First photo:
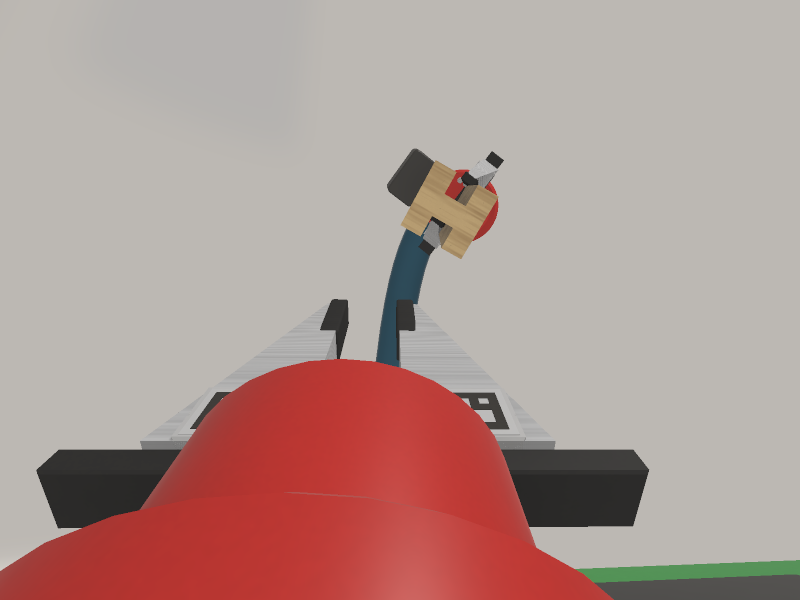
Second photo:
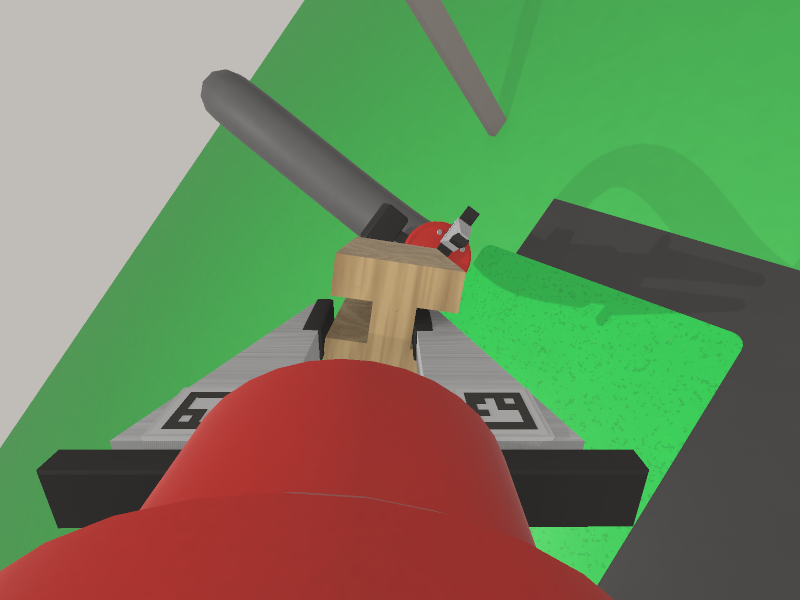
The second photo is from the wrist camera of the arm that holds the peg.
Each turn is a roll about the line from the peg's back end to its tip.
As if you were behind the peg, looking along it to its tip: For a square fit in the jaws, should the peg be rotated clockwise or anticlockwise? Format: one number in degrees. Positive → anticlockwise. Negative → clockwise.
8.1
